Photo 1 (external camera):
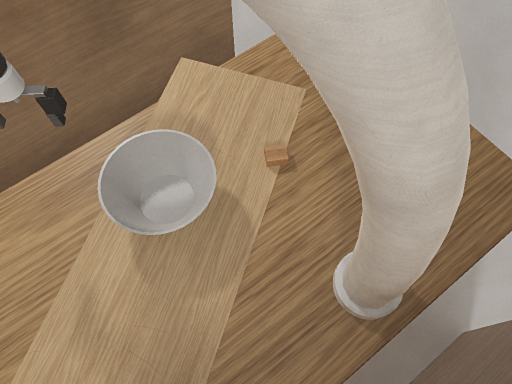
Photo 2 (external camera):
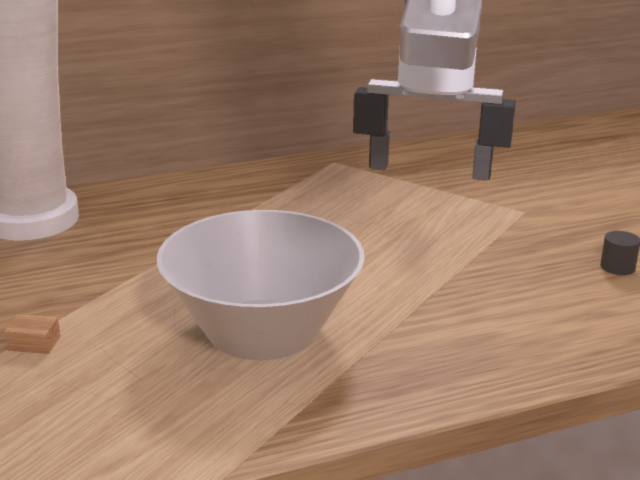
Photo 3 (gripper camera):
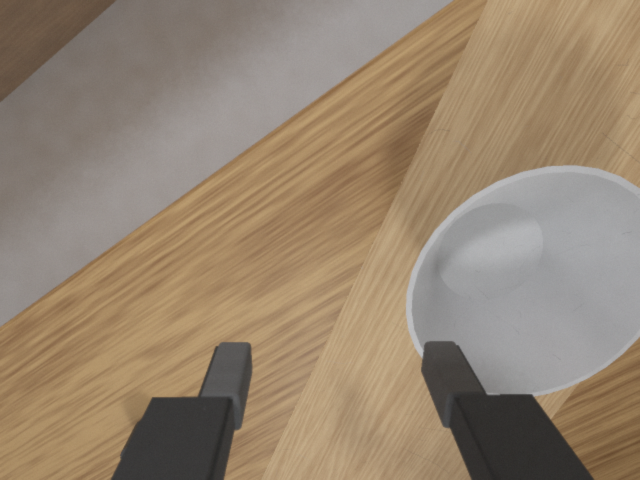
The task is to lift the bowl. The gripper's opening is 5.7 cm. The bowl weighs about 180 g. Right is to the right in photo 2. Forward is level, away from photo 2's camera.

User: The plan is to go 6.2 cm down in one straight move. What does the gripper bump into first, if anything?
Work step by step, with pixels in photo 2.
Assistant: Path of the gripper's tip: (429, 171) to (424, 253)
Height above the table: 16.1 cm to 9.9 cm
Nothing is in the way.
Answer: Nothing
